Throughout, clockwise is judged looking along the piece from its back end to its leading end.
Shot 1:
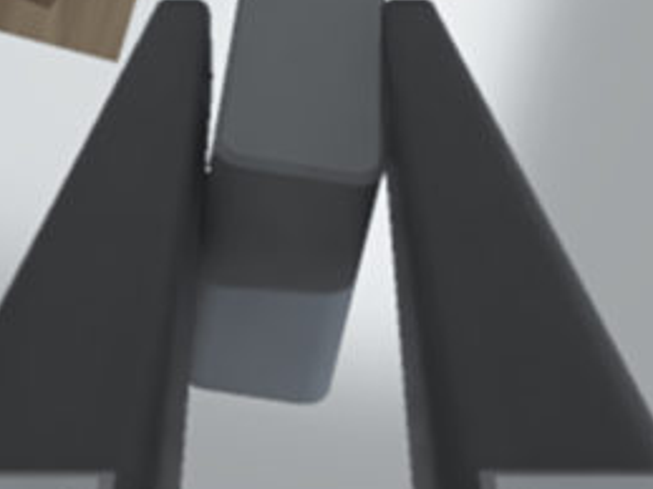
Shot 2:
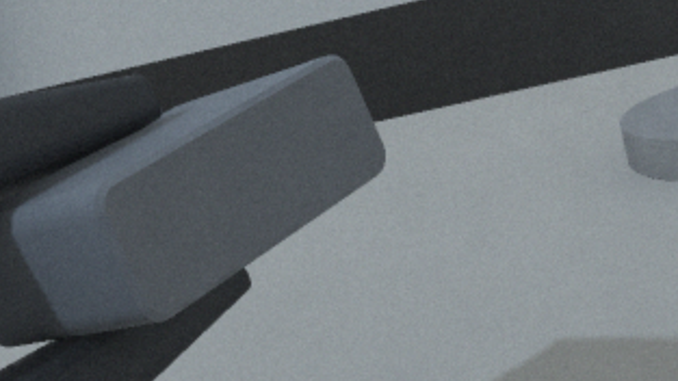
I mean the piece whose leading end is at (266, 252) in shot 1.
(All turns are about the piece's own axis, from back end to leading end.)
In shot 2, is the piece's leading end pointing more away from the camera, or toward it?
Toward
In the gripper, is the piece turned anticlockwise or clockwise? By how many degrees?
4° clockwise
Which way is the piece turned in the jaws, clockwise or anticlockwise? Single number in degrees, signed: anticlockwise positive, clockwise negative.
-4
